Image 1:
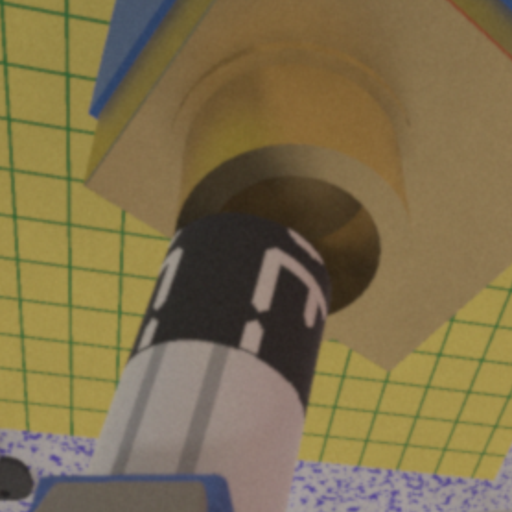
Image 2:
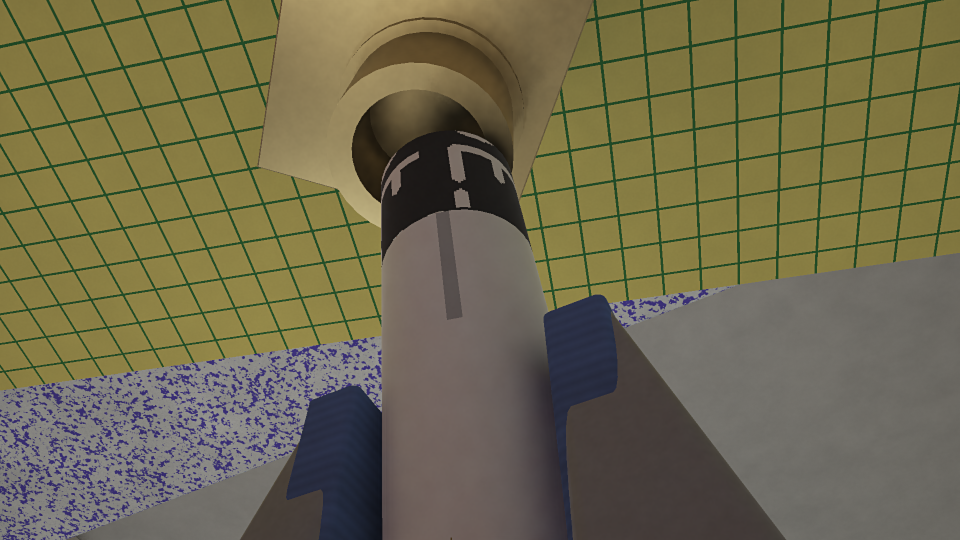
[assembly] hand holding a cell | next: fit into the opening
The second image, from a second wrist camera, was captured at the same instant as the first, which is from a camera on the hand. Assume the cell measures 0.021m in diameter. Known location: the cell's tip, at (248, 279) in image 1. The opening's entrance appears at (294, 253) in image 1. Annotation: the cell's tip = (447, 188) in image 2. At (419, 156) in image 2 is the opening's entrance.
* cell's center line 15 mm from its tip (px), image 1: (223, 367)
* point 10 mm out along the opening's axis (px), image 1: (295, 305)
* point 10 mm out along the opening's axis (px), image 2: (412, 183)
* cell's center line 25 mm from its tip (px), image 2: (461, 291)
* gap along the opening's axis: 2.0 mm
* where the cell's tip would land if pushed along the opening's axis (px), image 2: (448, 182)
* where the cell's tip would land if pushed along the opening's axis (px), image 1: (249, 269)
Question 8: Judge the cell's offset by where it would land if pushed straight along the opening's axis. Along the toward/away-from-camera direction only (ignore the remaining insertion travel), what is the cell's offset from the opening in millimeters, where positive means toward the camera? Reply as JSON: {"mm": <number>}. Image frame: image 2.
{"mm": -3.4}
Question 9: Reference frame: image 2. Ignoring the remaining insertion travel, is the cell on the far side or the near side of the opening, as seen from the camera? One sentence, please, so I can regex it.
It is on the far side.
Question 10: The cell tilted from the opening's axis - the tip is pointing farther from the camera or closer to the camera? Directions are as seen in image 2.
closer
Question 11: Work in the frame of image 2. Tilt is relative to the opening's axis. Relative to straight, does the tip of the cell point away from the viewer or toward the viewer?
toward
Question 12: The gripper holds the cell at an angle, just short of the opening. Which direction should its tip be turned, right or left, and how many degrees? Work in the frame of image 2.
Right, 10 degrees
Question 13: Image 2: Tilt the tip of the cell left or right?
Right
